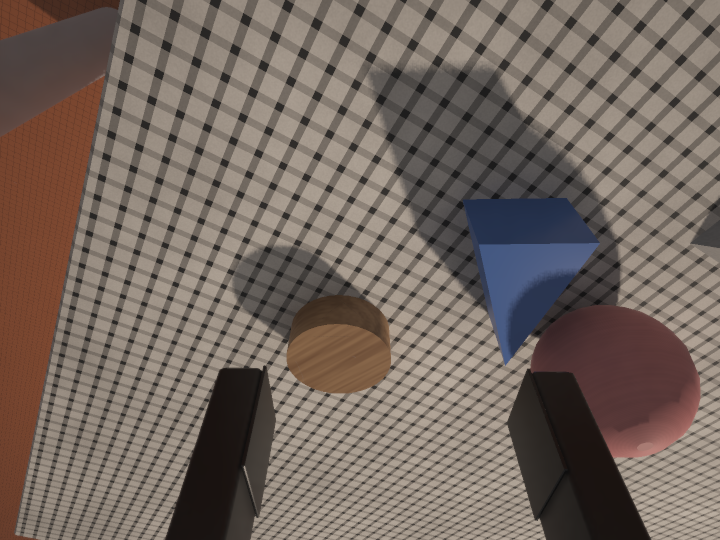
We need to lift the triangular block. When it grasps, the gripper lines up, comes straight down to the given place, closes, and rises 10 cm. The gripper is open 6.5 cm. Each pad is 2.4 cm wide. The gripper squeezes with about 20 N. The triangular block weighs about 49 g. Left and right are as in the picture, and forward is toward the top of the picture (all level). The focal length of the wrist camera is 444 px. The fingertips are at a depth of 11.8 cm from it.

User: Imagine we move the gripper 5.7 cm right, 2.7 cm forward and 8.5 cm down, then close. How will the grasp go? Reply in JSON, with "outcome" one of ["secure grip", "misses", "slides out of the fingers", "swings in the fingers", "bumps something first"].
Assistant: {"outcome": "misses"}

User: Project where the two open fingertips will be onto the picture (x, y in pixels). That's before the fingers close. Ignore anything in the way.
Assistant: (449, 164) and (620, 166)

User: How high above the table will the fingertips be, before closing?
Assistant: 1.4 cm
